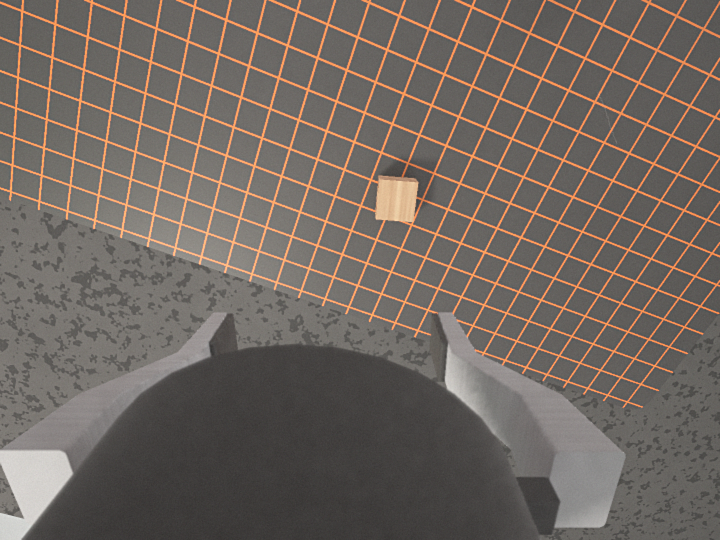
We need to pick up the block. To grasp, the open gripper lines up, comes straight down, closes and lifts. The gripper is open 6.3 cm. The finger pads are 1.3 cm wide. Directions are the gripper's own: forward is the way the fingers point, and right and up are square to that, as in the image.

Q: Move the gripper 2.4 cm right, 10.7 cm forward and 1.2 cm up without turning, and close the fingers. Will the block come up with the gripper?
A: No.

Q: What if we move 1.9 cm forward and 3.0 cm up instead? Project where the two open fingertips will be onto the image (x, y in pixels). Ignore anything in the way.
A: (241, 226) and (427, 225)

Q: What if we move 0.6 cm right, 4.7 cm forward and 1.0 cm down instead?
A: (283, 297) and (426, 297)

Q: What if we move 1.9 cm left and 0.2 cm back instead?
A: (176, 333) and (372, 333)

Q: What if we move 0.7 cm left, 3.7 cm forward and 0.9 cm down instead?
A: (248, 303) and (399, 303)

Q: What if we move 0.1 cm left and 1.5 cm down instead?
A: (236, 370) and (423, 370)

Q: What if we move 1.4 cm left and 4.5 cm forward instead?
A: (232, 277) and (380, 277)

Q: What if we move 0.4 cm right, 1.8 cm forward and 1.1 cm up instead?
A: (258, 277) and (437, 277)

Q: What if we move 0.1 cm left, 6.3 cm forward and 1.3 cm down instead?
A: (275, 288) and (407, 288)
